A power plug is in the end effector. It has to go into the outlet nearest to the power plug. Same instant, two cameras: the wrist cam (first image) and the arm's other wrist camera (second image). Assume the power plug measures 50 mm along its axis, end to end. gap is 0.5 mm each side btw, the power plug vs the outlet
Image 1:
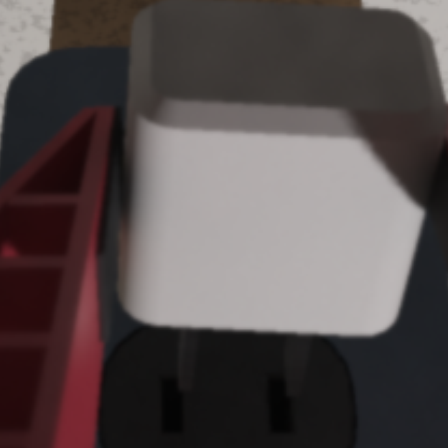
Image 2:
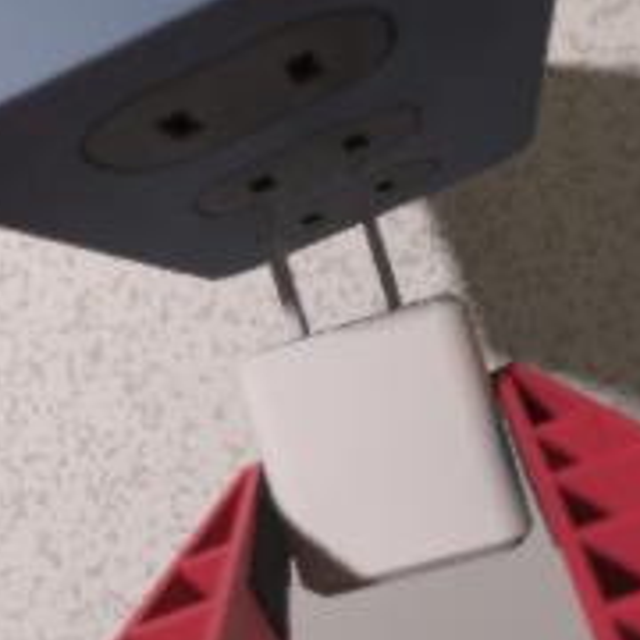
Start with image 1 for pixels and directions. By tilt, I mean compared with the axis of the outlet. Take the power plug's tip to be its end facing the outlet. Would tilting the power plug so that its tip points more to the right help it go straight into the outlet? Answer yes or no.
yes
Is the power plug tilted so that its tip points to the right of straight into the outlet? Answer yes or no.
no
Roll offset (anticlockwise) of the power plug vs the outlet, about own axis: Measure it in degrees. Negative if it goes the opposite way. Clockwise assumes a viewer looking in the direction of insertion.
0
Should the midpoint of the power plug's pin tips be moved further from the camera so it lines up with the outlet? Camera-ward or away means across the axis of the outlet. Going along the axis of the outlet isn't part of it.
No
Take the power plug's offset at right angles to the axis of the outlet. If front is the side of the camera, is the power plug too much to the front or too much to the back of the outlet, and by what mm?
Too much to the back, 3 mm.
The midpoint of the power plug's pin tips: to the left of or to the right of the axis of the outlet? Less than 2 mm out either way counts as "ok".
ok
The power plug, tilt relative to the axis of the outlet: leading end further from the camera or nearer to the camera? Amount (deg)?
Nearer, 5°
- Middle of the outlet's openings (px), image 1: (225, 403)
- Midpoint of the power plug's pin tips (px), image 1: (238, 373)
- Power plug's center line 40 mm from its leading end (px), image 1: (276, 128)
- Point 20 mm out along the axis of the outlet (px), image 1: (225, 305)
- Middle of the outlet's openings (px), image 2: (308, 164)
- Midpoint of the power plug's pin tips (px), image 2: (306, 186)
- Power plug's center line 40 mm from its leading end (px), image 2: (398, 484)
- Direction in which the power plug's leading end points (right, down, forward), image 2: [-0.30, -0.95, -0.04]
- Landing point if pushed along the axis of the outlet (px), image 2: (301, 173)
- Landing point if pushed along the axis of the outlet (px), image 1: (237, 382)
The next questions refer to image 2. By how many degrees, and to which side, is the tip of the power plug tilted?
5° to the right
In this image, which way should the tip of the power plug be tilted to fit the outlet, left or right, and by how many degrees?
Left, 5 degrees
